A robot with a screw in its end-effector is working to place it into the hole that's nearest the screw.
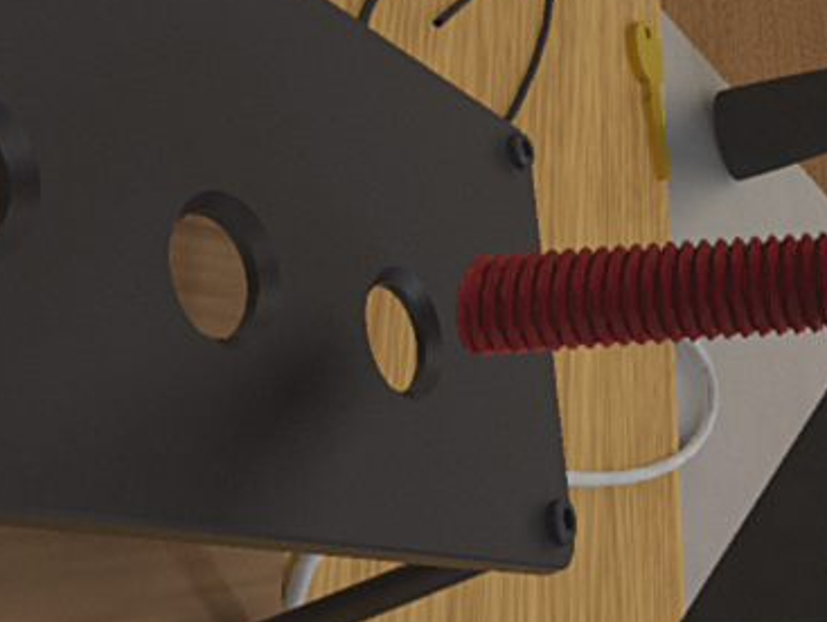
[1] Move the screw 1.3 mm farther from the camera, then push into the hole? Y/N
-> No. Swing the screw's rear end 17° up in the image, pivoting on its tip. Then make that move, and slide it straight in.
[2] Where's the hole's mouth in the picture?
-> [406, 331]
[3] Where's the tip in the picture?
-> [476, 304]
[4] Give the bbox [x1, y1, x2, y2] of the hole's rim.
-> [374, 278, 436, 386]
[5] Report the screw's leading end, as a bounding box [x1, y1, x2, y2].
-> [454, 255, 497, 355]
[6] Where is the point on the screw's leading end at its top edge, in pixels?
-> [477, 255]
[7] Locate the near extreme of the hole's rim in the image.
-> [377, 343]
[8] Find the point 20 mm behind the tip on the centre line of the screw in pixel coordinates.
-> [637, 293]
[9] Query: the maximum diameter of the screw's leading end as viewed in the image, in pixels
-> 100
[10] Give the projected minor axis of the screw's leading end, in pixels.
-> 42
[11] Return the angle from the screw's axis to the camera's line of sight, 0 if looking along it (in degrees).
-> 65
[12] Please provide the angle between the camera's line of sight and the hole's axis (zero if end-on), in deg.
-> 62
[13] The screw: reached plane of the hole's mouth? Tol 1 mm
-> No
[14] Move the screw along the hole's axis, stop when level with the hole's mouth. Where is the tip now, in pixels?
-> [401, 334]
